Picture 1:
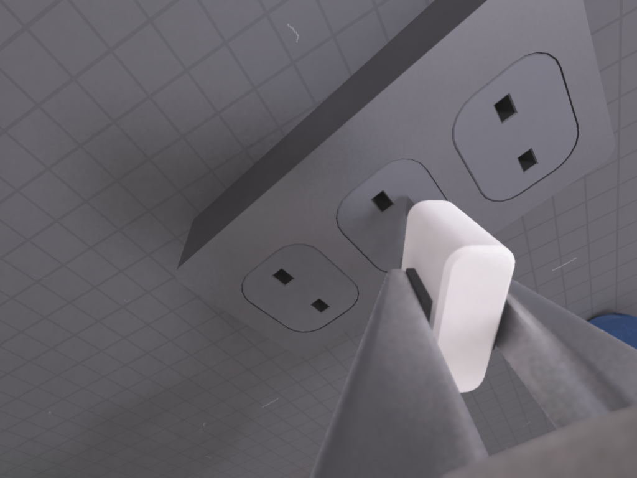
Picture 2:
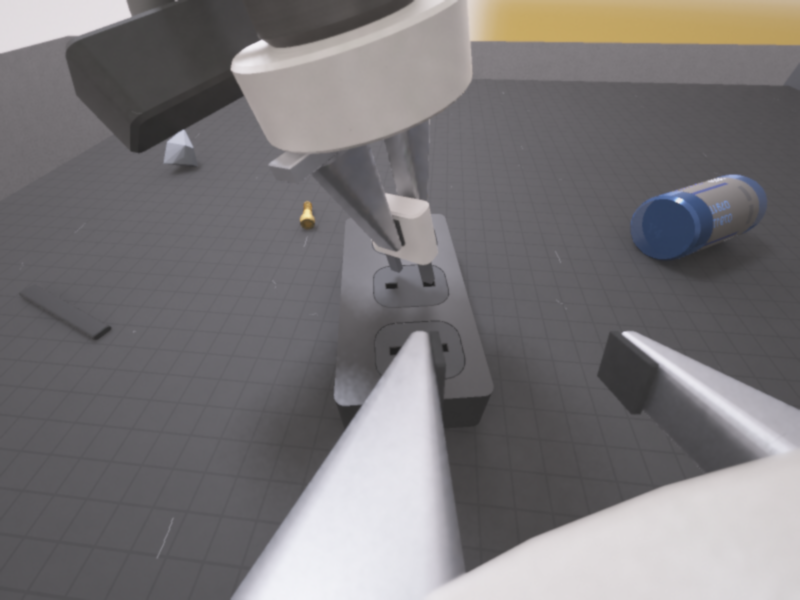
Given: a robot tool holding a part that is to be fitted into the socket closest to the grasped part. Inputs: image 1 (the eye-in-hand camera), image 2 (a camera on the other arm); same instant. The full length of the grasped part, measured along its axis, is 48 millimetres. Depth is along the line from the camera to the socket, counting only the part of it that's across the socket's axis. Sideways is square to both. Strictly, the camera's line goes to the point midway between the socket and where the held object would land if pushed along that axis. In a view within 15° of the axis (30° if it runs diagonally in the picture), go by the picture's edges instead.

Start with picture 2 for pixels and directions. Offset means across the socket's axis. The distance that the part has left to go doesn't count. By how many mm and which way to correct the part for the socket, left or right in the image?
1.0 mm left
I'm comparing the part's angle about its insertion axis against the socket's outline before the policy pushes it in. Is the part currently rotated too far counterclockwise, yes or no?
No.
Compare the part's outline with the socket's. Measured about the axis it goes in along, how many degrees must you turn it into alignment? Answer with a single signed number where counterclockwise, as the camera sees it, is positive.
+40 degrees
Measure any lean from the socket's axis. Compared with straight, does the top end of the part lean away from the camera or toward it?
toward
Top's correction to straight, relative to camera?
2° away from the camera.
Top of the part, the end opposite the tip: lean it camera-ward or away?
Away
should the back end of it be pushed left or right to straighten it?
right
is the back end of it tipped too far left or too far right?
left
